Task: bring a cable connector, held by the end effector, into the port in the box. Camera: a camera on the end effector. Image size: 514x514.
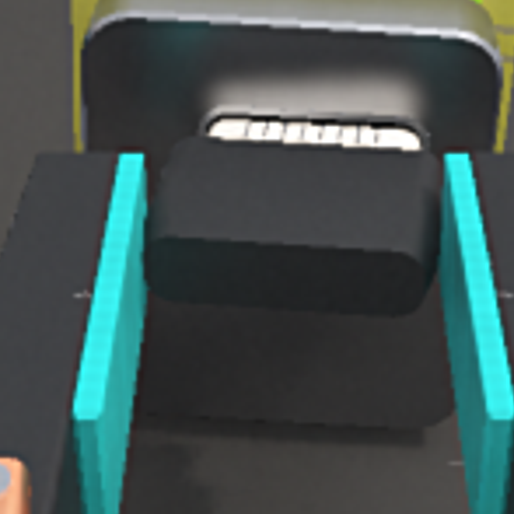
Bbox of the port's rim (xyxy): [207, 111, 421, 165]
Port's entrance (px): (313, 138)
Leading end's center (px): (313, 143)
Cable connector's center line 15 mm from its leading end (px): (298, 210)
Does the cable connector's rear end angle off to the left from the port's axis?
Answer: Yes
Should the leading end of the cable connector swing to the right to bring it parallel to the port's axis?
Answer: No
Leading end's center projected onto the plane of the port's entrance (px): (314, 138)
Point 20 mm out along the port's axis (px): (309, 231)
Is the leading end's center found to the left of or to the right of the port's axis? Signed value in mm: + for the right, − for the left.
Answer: 0.0
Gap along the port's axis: 1.2 mm
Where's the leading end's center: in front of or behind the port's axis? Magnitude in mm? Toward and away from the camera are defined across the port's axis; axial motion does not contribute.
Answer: 0.1 mm in front
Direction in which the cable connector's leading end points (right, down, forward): [0.12, -0.49, 0.86]
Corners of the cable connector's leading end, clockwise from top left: (209, 118), (419, 130), (417, 168), (210, 156)
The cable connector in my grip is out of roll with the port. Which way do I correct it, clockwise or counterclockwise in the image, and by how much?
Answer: Clockwise, by 3°.
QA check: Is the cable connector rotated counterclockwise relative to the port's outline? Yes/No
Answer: Yes
